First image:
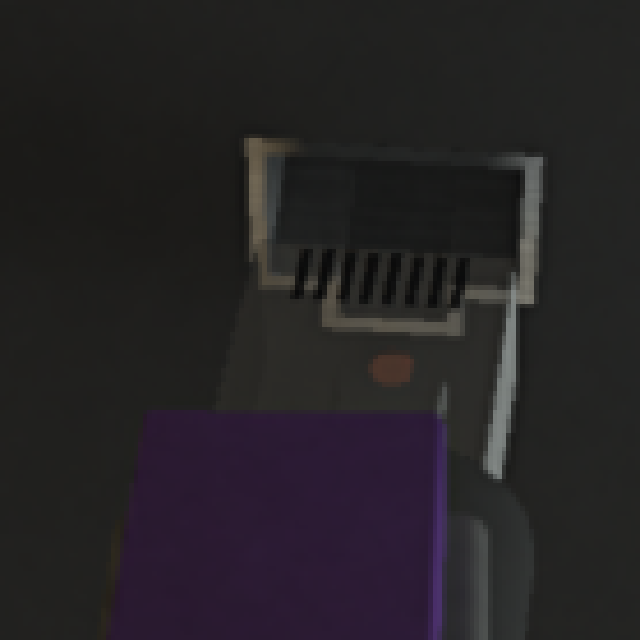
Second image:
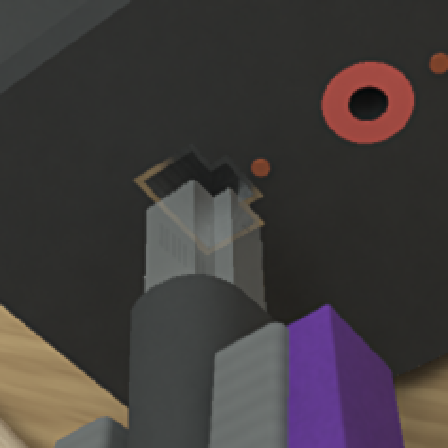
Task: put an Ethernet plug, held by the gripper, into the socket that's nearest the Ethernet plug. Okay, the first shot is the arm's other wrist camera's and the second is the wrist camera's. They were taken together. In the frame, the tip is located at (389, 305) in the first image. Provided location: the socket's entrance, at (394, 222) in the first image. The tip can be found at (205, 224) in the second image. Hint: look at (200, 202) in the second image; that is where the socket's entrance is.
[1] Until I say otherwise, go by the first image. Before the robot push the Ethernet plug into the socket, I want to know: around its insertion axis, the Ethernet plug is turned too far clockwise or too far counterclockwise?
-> Too far counterclockwise
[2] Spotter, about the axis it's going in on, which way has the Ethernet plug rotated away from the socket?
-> Counterclockwise
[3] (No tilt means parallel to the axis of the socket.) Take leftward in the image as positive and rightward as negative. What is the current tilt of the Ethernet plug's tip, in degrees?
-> -3°
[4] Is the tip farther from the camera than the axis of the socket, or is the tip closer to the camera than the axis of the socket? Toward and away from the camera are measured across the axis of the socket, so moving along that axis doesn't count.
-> Farther
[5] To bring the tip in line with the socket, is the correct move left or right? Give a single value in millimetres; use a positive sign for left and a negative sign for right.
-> +0.2
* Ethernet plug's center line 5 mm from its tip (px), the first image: (375, 378)
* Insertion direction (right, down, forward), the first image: [0.03, -0.77, 0.64]
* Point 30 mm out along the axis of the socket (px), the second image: (189, 400)
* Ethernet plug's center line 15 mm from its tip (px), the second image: (207, 325)
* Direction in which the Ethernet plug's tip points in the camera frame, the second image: [-0.06, -0.81, 0.59]
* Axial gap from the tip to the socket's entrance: 4.8 mm
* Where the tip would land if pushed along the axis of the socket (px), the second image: (206, 197)
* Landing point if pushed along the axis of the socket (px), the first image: (396, 240)
